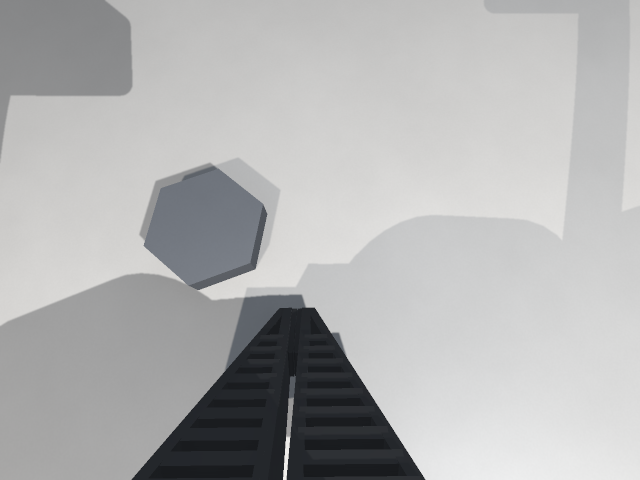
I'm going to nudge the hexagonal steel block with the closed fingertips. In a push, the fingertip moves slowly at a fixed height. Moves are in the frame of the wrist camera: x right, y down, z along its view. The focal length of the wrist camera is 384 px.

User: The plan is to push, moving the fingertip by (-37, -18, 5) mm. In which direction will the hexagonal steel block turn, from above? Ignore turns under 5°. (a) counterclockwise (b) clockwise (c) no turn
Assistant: b
